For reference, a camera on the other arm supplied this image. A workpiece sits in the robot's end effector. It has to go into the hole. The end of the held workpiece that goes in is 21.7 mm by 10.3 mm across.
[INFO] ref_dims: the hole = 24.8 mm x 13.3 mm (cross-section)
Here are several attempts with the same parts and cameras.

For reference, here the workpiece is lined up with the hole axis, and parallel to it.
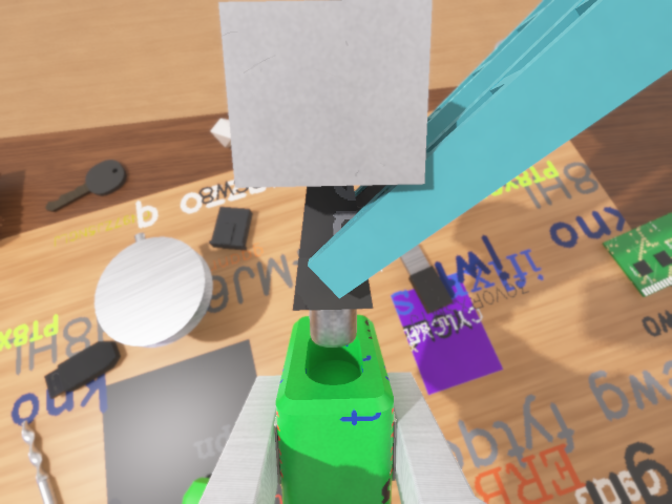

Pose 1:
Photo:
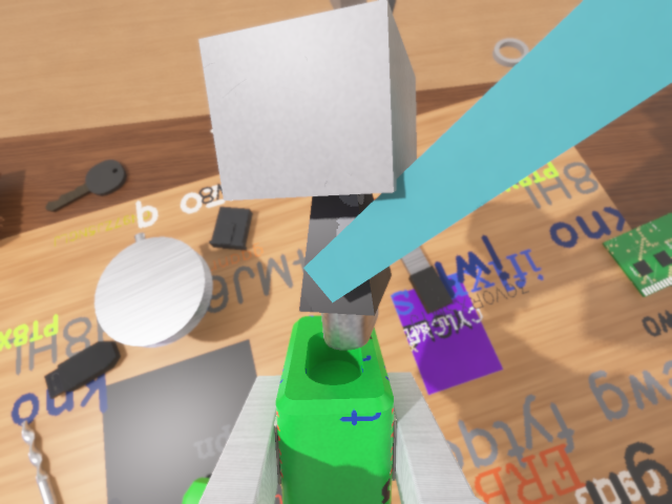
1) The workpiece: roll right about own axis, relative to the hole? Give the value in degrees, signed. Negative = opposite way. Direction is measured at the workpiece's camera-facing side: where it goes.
-18
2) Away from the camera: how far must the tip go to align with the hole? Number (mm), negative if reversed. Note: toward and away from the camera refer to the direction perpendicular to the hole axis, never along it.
-0.8
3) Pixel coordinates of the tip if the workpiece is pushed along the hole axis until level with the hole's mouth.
(353, 351)
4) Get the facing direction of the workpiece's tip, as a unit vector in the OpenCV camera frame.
[0.08, 0.97, 0.25]

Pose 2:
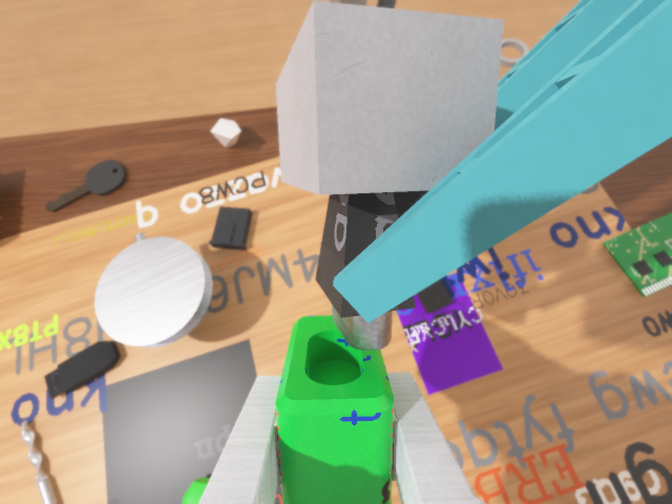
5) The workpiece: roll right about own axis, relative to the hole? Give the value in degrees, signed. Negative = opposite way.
14
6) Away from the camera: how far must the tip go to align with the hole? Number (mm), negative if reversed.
-0.3
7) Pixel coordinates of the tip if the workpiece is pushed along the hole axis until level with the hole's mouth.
(359, 353)
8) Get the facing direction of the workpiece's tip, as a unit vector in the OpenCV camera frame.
[0.02, 0.97, 0.24]
